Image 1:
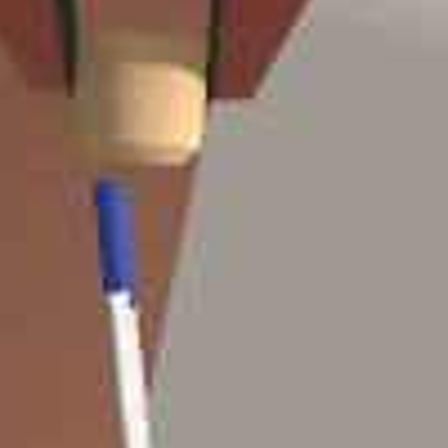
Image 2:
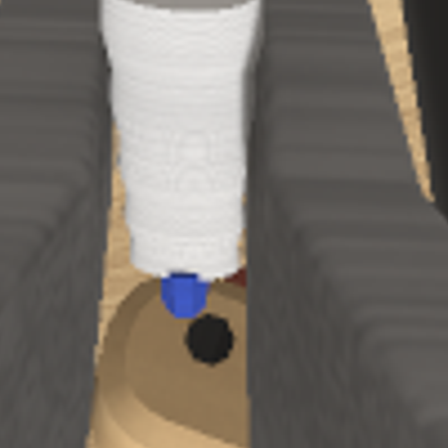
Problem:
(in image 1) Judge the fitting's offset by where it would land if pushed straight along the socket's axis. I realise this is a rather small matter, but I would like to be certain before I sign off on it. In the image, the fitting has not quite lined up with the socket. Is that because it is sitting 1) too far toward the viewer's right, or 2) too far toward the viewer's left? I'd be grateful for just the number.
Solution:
2
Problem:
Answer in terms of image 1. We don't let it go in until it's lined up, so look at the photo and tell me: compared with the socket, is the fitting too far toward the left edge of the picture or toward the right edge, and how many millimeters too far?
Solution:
Toward the left edge, 2 mm
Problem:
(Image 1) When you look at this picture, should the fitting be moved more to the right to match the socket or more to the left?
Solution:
right
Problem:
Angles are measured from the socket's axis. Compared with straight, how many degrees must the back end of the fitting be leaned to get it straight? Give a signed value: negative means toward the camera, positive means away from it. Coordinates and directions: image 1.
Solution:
-3°
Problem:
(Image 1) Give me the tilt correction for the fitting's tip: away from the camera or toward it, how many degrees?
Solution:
Away from the camera, 3°
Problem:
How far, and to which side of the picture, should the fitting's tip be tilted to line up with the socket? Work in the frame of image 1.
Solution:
9° to the right
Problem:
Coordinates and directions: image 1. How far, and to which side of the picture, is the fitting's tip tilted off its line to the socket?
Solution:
9° to the left
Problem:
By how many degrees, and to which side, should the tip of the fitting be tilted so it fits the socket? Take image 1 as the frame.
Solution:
9° to the right
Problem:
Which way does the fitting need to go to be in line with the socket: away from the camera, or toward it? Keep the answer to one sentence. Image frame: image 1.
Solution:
It needs to go toward the camera.
